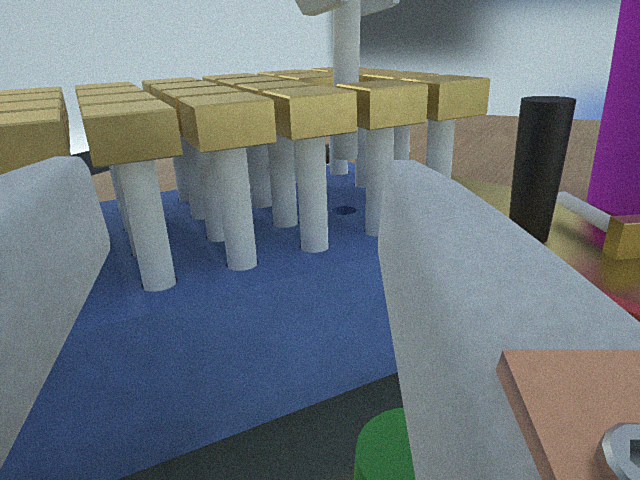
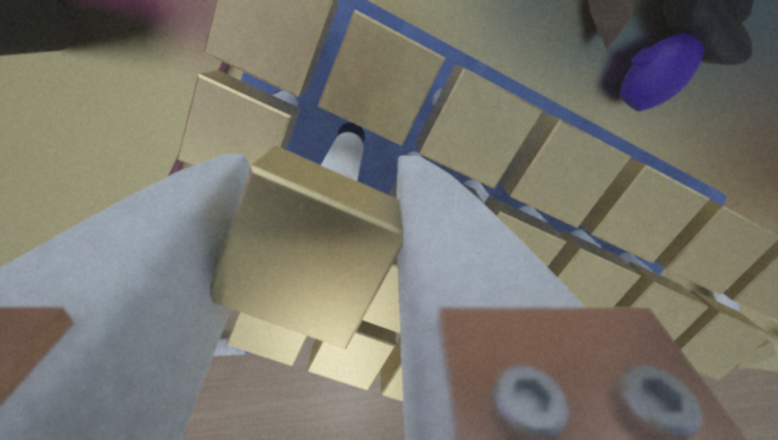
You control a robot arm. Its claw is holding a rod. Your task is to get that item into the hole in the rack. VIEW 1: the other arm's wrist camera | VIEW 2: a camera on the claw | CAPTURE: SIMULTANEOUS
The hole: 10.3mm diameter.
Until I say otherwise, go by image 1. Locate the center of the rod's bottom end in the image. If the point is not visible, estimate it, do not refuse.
[345, 157]
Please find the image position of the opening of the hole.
[343, 210]
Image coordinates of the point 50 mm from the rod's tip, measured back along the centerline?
[346, 11]
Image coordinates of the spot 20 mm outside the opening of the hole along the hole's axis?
[343, 161]
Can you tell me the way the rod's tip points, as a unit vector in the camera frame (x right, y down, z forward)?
[0.01, 0.91, 0.42]
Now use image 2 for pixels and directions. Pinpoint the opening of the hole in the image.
[351, 136]
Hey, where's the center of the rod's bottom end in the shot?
[348, 147]
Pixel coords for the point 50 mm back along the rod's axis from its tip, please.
[326, 206]
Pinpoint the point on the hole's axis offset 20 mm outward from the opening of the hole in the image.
[346, 150]
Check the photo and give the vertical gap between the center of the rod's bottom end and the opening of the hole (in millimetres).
22.2 mm
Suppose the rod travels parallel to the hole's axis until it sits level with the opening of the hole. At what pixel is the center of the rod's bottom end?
[353, 132]
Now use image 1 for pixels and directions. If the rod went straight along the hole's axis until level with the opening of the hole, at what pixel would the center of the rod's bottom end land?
[345, 211]
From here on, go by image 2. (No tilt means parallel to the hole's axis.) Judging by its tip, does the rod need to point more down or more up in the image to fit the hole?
up
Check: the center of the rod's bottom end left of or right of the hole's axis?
right
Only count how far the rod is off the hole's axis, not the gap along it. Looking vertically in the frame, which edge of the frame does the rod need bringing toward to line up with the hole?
The bottom edge
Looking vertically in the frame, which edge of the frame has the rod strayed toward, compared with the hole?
The top edge
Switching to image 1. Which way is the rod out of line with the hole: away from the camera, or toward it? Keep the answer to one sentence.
It is out of line toward the camera.
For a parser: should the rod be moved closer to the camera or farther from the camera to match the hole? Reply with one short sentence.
It should be moved farther from the camera.
